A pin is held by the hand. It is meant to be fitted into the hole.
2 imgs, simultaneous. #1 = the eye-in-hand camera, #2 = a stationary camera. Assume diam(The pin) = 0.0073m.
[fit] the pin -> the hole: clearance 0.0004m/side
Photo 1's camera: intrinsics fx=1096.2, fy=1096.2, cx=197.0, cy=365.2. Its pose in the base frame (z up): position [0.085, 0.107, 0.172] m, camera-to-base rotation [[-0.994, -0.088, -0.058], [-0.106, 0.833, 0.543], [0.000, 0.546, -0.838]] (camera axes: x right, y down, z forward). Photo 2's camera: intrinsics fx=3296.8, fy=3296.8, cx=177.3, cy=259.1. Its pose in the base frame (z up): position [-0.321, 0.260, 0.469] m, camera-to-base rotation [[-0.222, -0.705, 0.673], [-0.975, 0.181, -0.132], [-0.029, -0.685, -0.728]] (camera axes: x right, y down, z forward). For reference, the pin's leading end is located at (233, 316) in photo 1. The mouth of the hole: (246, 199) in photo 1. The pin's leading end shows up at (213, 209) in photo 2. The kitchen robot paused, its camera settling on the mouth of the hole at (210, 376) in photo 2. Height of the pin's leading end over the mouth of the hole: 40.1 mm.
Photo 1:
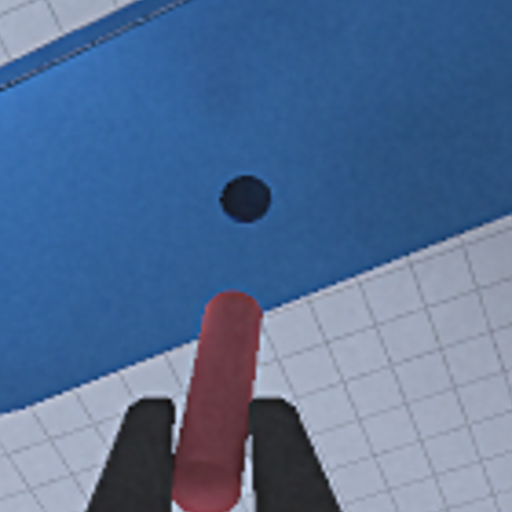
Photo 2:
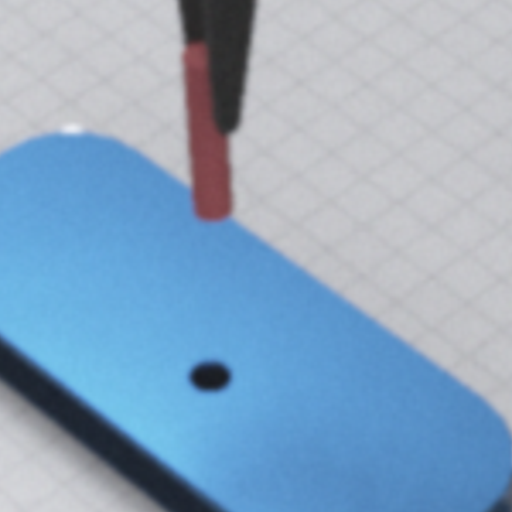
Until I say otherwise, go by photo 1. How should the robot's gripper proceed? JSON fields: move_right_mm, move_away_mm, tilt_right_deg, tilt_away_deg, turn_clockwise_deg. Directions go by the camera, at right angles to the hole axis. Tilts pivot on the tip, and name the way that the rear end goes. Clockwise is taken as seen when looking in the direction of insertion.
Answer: {"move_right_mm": 2.9, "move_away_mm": 2.8, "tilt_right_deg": 6, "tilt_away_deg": 1, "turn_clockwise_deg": 0}

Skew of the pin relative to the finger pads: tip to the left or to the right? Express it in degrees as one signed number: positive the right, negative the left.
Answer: 6
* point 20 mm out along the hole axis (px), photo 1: (251, 259)
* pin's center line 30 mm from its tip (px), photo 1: (208, 464)
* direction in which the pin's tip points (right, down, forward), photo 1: [0.11, -0.54, 0.84]
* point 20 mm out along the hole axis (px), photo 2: (207, 302)
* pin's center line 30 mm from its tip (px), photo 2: (204, 73)
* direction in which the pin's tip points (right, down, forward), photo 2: [0.06, 0.76, 0.65]
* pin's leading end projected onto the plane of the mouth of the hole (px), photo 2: (217, 360)
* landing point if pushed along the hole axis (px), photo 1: (226, 184)
